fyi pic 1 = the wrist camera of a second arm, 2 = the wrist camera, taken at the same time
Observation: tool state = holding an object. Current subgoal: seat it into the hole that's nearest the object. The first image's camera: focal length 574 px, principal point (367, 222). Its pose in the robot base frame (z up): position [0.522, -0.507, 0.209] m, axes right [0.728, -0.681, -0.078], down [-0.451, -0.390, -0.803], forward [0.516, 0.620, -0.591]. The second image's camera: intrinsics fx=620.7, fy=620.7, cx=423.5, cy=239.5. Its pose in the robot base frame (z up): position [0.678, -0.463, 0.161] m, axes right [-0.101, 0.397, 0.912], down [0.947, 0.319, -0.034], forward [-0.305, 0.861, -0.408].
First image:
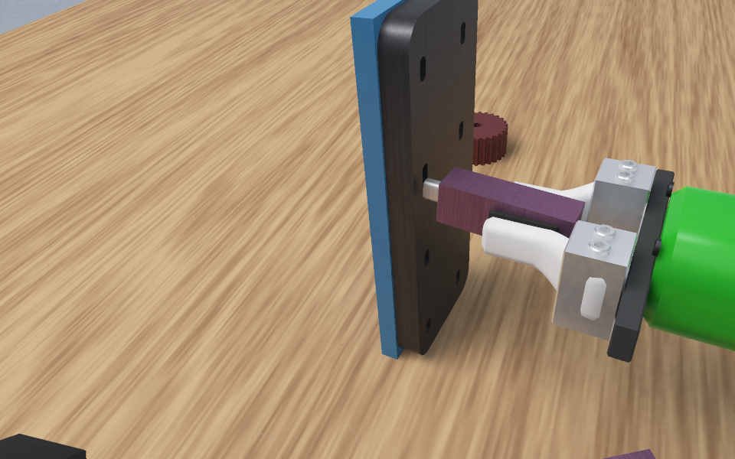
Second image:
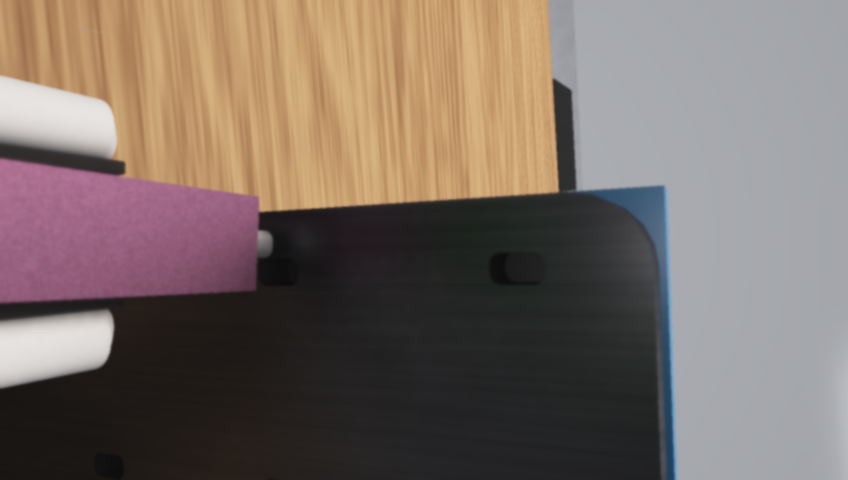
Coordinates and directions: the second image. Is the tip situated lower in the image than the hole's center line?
No
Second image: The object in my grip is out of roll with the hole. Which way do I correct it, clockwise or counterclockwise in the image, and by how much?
Counterclockwise, by 3°.
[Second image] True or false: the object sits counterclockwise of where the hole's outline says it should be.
False.
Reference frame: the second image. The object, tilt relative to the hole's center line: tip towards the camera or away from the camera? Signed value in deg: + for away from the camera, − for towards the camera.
-3
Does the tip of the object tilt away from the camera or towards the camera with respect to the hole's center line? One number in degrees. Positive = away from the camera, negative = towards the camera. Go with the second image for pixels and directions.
-3
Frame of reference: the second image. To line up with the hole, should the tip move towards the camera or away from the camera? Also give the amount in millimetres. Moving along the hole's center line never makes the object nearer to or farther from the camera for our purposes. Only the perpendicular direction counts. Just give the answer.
2.7 mm towards
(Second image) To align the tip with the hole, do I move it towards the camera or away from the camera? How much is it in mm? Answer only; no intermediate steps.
2.7 mm towards
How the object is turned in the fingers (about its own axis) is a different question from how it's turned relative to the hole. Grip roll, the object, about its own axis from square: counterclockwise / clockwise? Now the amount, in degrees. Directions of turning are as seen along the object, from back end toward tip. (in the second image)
0 degrees
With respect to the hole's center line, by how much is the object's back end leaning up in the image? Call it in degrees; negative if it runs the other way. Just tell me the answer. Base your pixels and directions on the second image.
2
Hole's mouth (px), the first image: (425, 173)
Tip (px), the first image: (425, 187)
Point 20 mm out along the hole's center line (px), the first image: (477, 184)
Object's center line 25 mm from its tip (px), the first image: (490, 207)
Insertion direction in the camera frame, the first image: [-0.87, -0.23, 0.43]
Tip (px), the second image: (254, 244)
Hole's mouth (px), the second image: (277, 272)
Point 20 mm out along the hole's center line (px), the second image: (185, 278)
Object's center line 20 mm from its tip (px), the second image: (150, 239)
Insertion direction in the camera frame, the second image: [0.41, 0.01, 0.91]
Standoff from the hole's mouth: 2.2 mm
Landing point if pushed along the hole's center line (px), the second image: (263, 244)
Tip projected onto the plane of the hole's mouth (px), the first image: (420, 186)
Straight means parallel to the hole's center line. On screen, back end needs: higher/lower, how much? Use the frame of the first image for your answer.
Higher, 4°
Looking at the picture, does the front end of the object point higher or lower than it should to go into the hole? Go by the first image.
higher
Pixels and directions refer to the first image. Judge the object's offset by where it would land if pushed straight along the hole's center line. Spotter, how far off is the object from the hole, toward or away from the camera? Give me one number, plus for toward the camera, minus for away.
+2.2 mm
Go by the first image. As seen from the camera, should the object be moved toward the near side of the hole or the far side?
far
